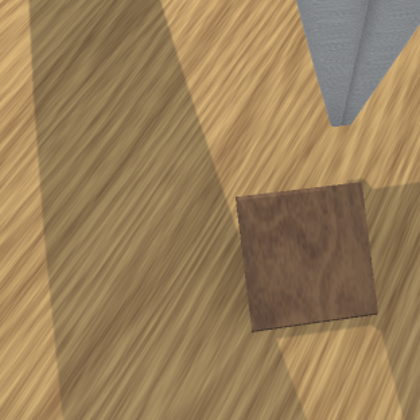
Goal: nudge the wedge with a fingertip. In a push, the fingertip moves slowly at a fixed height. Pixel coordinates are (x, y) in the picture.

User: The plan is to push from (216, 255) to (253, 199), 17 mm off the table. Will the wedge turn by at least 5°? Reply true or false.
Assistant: true

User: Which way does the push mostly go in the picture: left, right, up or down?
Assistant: up
